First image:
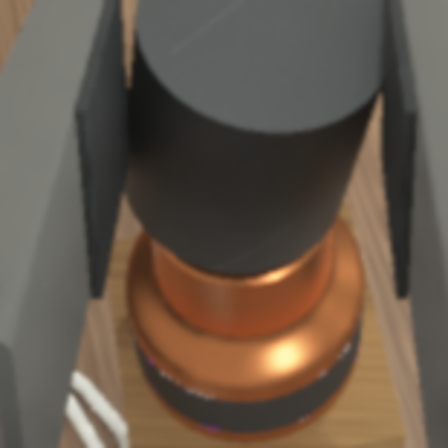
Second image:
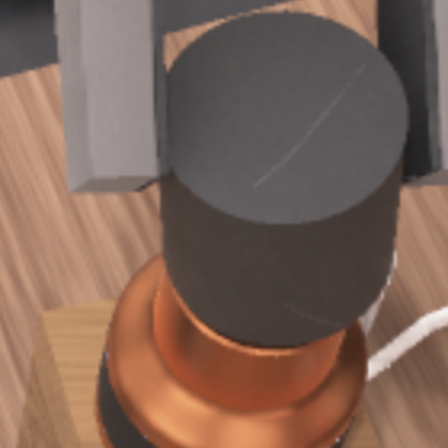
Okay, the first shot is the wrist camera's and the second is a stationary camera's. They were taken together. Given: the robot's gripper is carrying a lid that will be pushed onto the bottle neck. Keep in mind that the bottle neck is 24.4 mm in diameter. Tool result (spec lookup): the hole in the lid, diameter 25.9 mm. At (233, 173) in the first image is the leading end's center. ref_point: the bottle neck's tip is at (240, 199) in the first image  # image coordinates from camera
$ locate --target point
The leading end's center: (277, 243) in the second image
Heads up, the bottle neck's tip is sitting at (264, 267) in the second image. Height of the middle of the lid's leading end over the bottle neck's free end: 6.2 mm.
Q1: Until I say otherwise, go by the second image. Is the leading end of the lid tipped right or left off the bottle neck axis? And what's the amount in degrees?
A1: Right, 8 degrees

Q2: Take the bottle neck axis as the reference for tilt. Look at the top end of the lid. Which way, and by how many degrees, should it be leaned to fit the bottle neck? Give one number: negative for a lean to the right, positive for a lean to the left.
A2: -8°

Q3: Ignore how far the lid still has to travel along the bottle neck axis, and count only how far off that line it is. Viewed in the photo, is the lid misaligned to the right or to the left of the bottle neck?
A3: Right

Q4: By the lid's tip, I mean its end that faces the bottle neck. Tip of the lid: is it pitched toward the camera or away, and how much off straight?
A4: Away, 4°

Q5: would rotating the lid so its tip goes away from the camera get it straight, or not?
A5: no

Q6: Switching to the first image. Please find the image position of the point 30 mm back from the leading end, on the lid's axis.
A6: (265, 27)

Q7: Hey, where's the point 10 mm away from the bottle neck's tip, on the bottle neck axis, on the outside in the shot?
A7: (237, 158)

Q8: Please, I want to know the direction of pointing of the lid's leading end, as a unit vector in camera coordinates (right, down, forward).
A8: [-0.15, 0.58, 0.80]

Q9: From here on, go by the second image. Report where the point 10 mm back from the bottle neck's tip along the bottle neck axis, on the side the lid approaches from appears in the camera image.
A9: (277, 227)

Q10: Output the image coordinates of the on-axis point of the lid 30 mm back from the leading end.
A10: (280, 118)

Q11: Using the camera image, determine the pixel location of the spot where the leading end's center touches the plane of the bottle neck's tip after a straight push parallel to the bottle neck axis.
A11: (269, 267)

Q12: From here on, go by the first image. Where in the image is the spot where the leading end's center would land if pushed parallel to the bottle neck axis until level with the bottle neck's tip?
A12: (235, 198)

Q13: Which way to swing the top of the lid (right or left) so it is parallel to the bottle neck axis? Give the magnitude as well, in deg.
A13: Left, 9 degrees
